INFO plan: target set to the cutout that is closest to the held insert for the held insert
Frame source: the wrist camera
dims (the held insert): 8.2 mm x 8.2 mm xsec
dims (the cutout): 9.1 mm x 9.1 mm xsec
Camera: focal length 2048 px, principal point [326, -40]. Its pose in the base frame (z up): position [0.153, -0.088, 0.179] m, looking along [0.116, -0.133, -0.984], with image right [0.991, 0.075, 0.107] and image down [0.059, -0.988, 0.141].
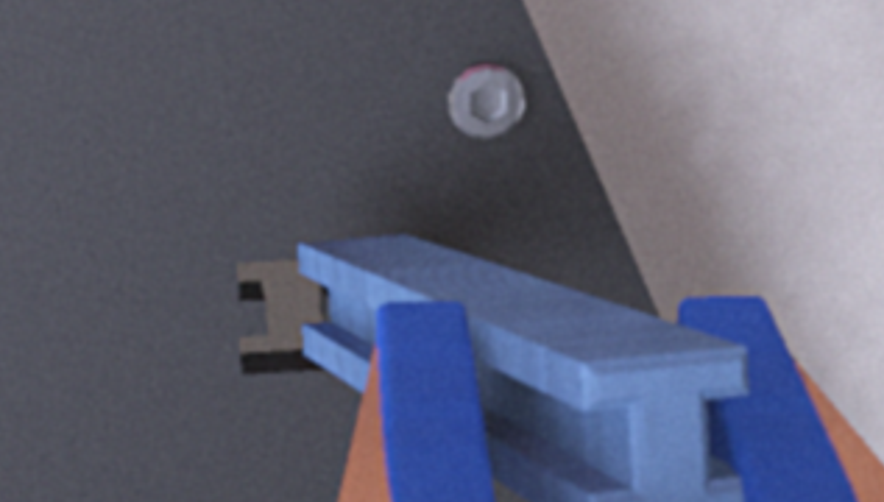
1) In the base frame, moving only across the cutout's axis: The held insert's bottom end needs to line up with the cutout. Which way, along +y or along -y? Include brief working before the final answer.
Move right ≈ -4.7 mm, along [0.92, 0.39, 0.00]
Move to the far side ≈ 2.9 mm, along [0.39, -0.92, 0.00]
y: -4.7 × 0.39 + 2.9 × -0.92 = -4.5 mm
Answer: -y
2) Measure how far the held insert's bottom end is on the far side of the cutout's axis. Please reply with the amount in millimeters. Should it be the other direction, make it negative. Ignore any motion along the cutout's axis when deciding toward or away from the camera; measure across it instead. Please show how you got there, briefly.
Tip at [353, 292], cutout at [296, 316]
Gap along the axis ≈ 7.8 mm
Pushed straight in, it lands at [341, 263]
Its miss has a component of 35.2 px to the near side
Scale that way ≈ 12.22 px/mm
Offset = 35.2 / 12.22 = 2.9 mm
Answer: -2.9
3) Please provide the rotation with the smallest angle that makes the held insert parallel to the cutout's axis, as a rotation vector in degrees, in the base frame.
[11, -7, 0]
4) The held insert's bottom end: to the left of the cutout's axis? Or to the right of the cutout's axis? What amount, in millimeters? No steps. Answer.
right, 4.7 mm
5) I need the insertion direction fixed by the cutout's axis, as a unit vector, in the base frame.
[0.00, 0.00, -1.00]
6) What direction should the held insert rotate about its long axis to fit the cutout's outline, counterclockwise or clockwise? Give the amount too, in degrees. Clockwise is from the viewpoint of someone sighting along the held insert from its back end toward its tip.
0°
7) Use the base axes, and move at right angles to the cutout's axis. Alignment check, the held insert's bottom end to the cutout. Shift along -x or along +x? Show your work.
Move right ≈ -4.7 mm, along [0.92, 0.39, 0.00]
Move to the far side ≈ 2.9 mm, along [0.39, -0.92, 0.00]
x: -4.7 × 0.92 + 2.9 × 0.39 = -3.2 mm
Answer: -x
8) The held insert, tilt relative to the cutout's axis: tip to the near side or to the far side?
far side
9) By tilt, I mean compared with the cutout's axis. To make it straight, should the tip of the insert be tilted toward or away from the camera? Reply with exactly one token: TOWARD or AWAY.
TOWARD
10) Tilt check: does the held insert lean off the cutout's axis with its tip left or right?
left
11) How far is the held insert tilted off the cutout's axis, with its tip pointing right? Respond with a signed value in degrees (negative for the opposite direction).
-10
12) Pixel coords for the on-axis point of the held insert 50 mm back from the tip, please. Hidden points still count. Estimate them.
[590, 406]
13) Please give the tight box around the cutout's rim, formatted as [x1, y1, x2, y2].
[237, 257, 355, 374]
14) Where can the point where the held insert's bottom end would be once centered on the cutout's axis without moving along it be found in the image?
[306, 348]
